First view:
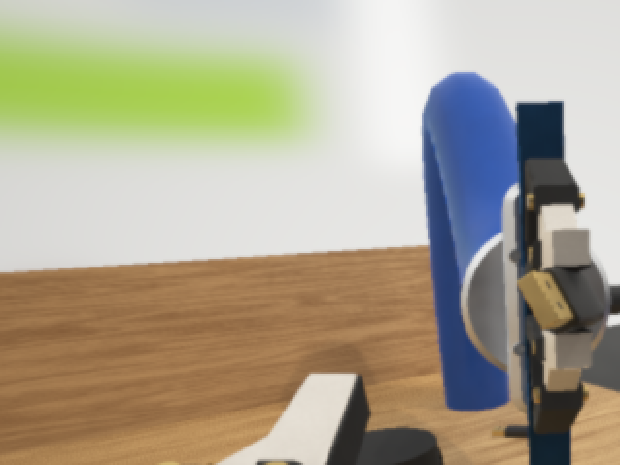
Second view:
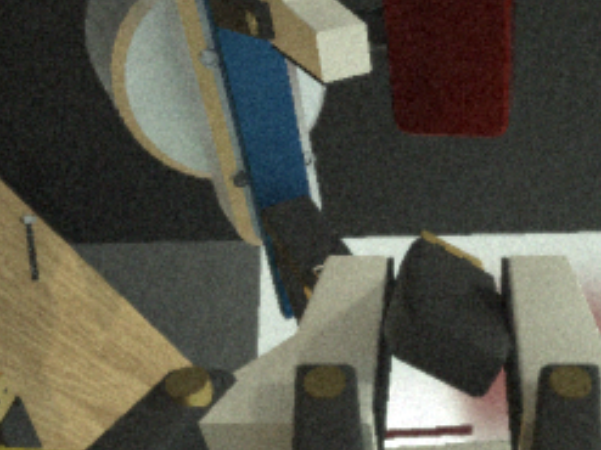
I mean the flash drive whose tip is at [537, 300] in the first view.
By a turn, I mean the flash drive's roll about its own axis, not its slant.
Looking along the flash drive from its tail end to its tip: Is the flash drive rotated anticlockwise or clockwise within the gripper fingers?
clockwise

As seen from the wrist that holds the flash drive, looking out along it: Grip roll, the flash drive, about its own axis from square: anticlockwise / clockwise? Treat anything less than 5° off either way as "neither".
clockwise
